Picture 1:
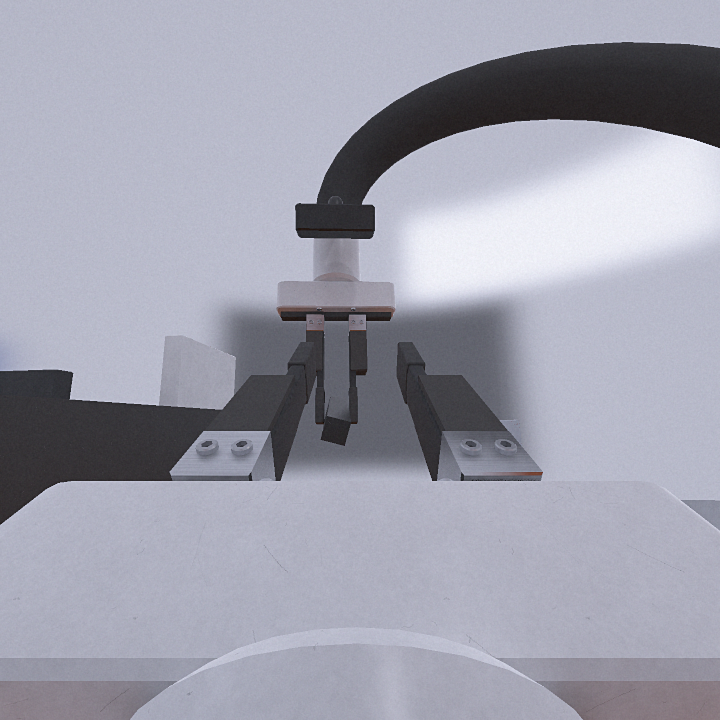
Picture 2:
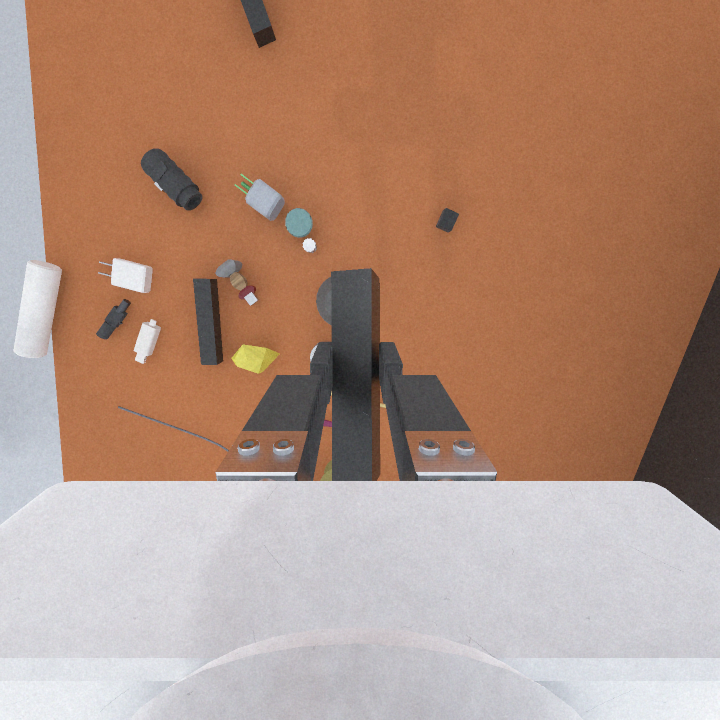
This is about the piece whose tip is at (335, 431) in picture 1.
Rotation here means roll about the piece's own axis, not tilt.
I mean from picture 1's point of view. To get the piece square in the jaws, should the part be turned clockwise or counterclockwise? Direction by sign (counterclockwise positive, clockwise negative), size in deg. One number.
+16
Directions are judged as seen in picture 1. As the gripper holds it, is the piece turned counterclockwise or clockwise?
clockwise
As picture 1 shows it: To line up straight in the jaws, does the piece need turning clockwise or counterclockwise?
counterclockwise
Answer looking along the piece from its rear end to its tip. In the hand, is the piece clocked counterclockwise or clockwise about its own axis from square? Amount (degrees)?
counterclockwise, 16°
